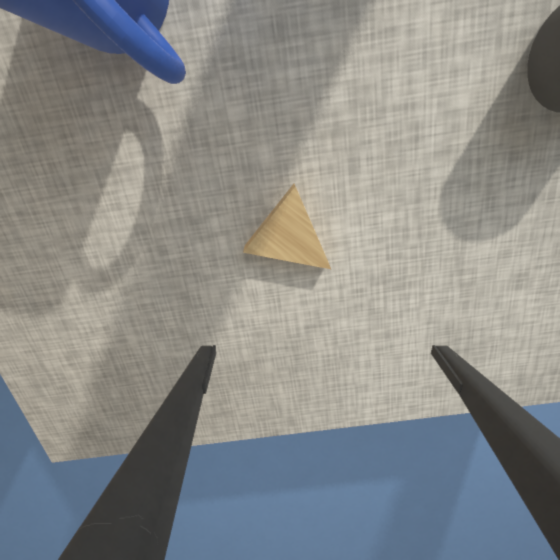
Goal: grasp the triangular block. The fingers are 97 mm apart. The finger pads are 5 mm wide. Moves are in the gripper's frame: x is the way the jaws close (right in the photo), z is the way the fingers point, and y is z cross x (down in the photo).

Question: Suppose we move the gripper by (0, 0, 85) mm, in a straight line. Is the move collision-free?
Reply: Yes
